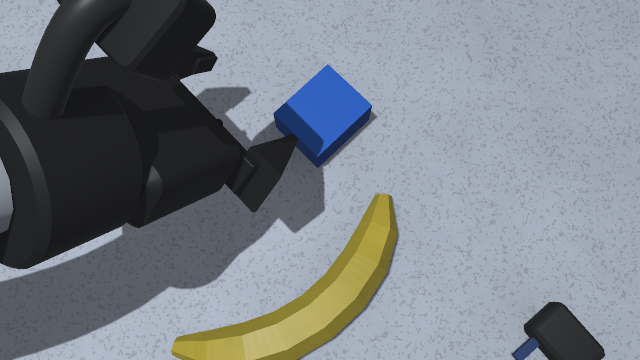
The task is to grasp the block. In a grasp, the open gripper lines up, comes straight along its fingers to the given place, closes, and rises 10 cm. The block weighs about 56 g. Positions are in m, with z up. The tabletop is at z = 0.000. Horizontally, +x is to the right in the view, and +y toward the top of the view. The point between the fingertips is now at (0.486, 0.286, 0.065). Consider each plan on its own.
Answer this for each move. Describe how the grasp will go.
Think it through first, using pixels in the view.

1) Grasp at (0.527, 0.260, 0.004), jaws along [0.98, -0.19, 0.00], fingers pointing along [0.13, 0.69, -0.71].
Open fingertips: (271, 160) and (365, 177)
Their height above the table: 0.004 m
Way in: a finger hits the banana at (374, 211).
Answer: A finger hits the banana on the way in.

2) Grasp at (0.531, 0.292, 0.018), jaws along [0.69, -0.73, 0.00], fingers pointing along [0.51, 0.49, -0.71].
Open fingertips: (291, 85) and (358, 152)
Their height above the table: 0.018 m
Way in: clear.
The fingers overlap it by 0.021 m from their tips.
Width at the pads: 0.042 m
Once gripped, the pads press on it head-on.
Weight: about 56 g
Center of mass: (322, 116)
The pads can hold that.
Answer: It's held firmly, and lifts cleanly.
